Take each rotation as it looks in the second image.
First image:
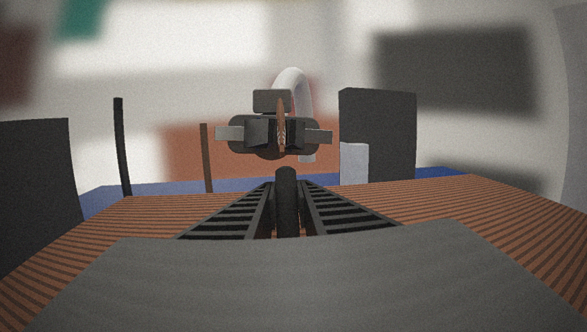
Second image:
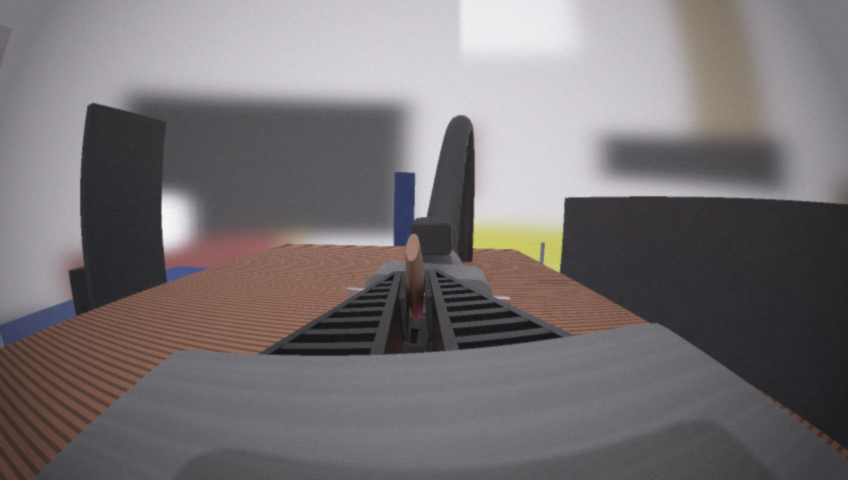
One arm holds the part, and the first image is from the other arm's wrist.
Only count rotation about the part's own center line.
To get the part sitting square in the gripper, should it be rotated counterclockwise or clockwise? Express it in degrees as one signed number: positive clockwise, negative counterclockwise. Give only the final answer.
-7
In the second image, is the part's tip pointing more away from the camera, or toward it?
away
